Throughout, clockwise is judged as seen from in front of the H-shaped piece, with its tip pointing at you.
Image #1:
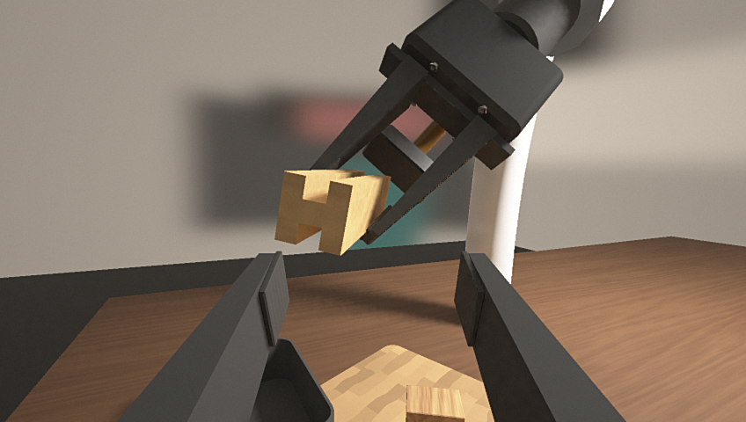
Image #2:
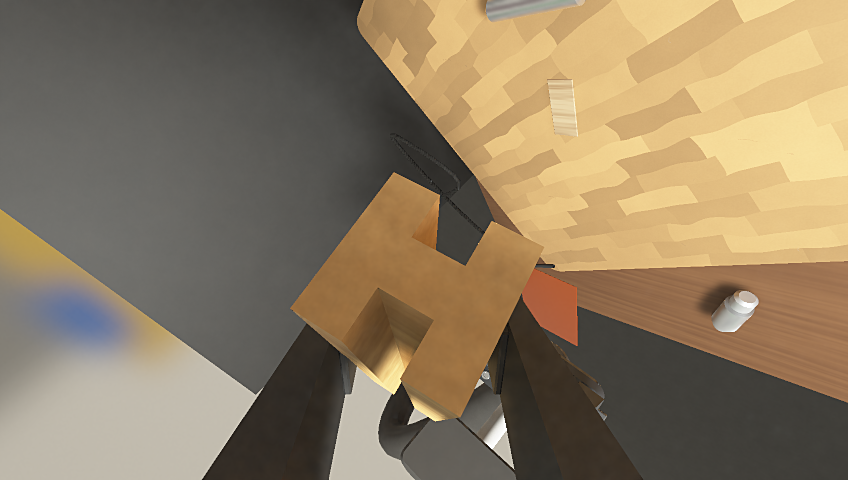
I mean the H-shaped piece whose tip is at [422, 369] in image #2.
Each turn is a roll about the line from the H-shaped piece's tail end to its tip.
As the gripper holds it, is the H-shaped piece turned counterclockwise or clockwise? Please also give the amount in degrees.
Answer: 31° counterclockwise
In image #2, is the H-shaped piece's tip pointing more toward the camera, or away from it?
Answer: Away
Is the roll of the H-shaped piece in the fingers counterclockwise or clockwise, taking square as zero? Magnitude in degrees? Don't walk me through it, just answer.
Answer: 31° counterclockwise
